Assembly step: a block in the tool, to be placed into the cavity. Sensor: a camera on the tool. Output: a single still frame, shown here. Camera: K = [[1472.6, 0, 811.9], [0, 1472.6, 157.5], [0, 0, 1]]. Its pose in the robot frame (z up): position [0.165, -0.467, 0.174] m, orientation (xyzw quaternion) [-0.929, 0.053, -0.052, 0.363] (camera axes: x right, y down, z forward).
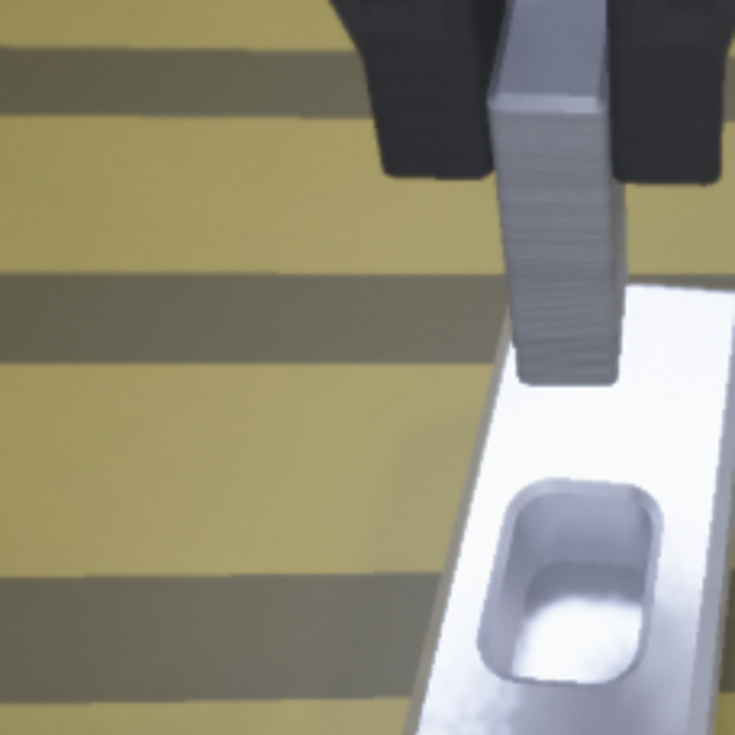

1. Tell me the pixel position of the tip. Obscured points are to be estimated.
[574, 329]

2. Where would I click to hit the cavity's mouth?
[573, 577]

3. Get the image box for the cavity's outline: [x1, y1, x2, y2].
[481, 483, 657, 680]

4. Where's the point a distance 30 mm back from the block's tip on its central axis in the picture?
[559, 90]

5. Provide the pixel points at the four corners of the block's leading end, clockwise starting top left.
[541, 277], [619, 278], [610, 386], [526, 384]

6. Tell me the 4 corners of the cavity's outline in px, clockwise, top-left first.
[521, 483], [657, 494], [630, 680], [481, 668]

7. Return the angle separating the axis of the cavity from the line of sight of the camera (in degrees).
27°

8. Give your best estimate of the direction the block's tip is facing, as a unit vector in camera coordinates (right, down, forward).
[-0.06, 0.74, 0.67]

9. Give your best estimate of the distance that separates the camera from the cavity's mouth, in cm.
16.5 cm

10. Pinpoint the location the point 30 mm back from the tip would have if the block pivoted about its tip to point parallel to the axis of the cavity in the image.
[552, 112]

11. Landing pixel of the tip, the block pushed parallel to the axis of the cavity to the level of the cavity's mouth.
[590, 484]

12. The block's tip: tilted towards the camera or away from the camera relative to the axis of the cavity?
towards

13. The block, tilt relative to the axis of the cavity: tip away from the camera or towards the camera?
towards

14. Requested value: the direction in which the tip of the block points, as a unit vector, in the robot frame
[-0.02, -0.09, -1.00]

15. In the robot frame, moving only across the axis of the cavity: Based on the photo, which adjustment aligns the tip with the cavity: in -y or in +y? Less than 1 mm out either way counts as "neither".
-y

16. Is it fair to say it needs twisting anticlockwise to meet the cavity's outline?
No

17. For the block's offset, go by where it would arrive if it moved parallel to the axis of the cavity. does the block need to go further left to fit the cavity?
yes

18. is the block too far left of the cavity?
no

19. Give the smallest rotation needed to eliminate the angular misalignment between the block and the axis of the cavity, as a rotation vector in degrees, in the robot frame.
[5, -1, 0]

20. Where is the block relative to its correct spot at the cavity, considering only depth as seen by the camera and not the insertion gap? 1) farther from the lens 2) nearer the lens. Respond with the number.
1

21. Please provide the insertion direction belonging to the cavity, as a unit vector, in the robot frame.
[0.00, 0.00, -1.00]
